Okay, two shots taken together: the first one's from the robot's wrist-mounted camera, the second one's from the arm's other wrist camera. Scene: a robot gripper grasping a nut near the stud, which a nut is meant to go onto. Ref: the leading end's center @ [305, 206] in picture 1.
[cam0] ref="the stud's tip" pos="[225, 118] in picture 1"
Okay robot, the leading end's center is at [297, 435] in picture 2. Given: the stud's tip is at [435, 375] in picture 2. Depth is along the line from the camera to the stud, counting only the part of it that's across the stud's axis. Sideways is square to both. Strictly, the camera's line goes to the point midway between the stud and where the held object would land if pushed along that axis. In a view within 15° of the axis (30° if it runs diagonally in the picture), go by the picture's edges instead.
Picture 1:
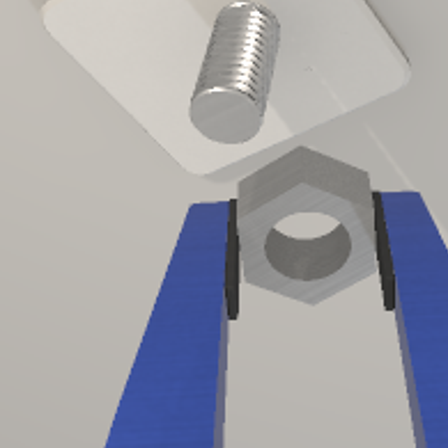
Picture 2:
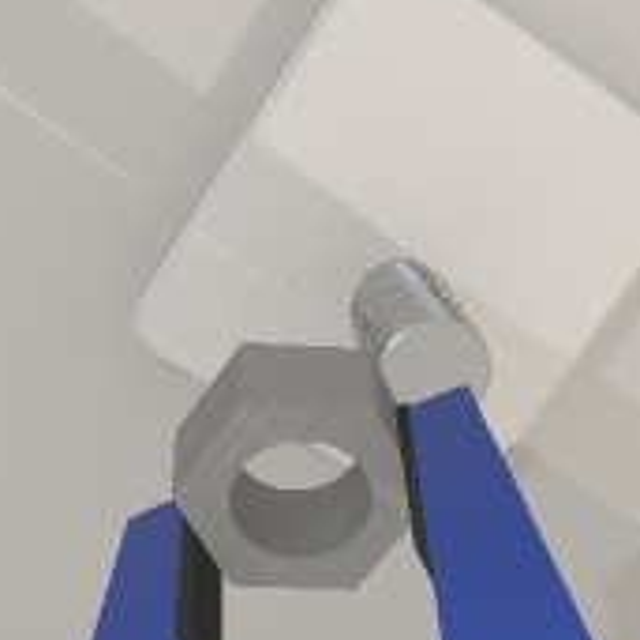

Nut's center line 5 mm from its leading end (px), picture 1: [307, 229]
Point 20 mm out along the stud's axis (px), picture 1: [196, 228]
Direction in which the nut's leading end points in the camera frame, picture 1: [-0.05, -0.60, 0.80]
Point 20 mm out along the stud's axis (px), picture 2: [482, 463]
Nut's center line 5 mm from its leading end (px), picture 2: [299, 473]
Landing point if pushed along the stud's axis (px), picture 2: [286, 388]
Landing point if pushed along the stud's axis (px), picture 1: [314, 147]
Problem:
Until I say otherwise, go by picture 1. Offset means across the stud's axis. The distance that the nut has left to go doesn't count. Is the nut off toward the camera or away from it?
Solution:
away
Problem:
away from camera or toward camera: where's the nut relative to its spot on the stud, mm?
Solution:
away from camera, 1.9 mm
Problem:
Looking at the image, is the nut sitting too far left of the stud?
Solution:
No
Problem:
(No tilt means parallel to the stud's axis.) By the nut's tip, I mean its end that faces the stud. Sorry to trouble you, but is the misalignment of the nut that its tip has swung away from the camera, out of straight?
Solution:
Yes
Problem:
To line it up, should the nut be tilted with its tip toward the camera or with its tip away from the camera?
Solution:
Tilt it 12° with its tip toward the camera.
